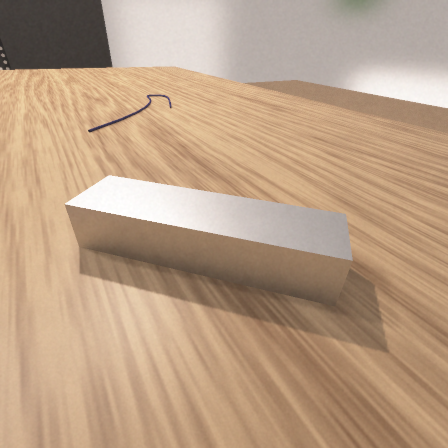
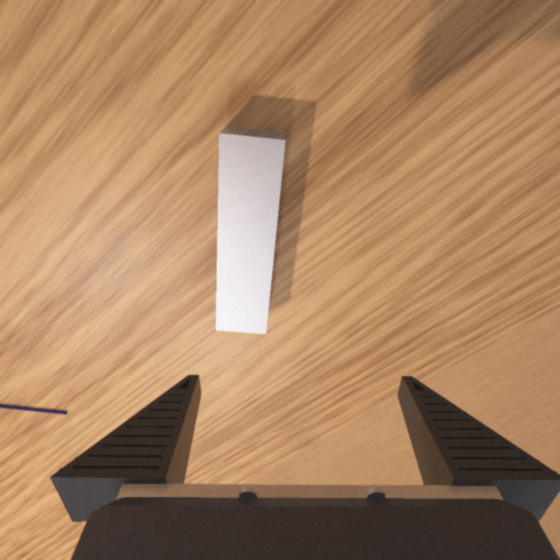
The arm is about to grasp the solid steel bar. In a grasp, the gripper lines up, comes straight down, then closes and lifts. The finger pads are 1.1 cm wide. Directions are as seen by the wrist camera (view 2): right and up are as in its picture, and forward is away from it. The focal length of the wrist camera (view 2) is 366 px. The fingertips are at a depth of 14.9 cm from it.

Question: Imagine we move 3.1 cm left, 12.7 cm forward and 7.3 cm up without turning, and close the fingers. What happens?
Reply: It's held firmly, and lifts cleanly.

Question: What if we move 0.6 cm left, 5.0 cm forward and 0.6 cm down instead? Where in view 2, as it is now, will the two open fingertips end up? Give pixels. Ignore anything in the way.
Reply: [208, 369] and [358, 371]

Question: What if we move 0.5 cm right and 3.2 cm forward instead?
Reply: [225, 365] and [389, 367]

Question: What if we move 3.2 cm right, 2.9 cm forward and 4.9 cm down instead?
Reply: [279, 468] and [446, 469]

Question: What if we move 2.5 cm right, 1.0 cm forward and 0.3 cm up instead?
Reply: [263, 369] and [449, 371]
